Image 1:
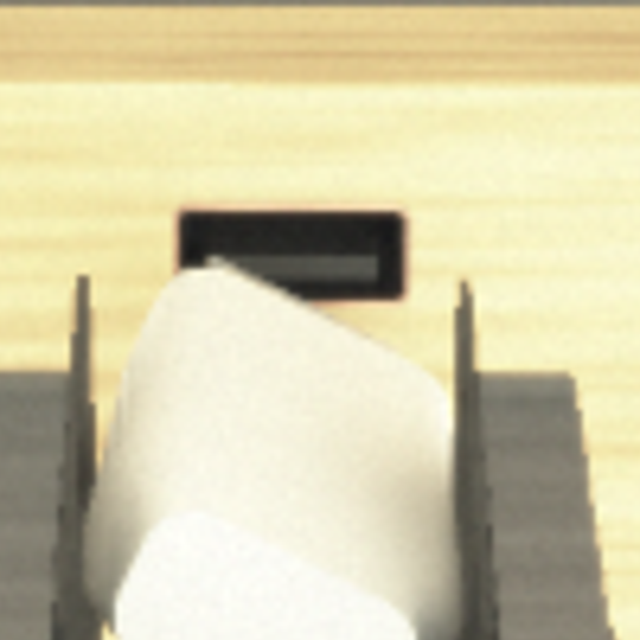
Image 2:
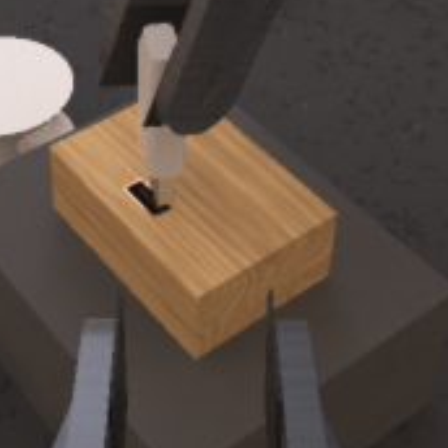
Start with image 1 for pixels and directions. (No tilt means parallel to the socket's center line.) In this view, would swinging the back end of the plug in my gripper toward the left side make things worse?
Yes
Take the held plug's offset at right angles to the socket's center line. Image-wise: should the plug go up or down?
Up
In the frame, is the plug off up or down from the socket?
down
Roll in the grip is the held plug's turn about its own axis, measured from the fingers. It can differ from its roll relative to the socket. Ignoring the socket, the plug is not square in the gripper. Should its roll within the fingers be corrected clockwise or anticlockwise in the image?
Anticlockwise
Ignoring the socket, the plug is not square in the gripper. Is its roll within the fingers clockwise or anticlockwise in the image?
Clockwise
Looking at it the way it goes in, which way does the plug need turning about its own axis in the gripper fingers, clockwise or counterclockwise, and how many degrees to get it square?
26° counterclockwise
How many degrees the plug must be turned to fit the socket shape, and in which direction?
26° counterclockwise
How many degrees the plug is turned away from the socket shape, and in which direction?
26° clockwise
